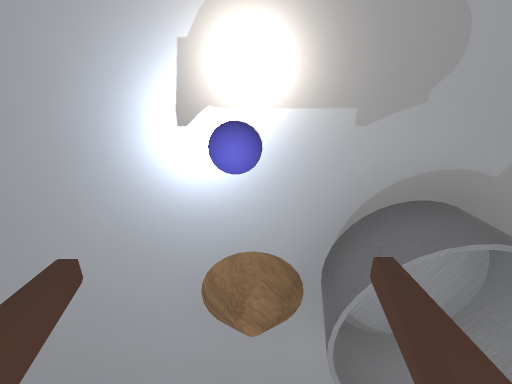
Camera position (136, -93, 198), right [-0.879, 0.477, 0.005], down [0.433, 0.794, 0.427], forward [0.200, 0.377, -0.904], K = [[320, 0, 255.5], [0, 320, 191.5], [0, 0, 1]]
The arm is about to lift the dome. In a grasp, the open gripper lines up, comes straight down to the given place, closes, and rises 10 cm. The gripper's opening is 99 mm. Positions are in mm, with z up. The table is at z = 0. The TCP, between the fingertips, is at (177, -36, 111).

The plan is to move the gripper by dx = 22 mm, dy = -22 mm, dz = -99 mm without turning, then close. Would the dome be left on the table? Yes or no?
Yes
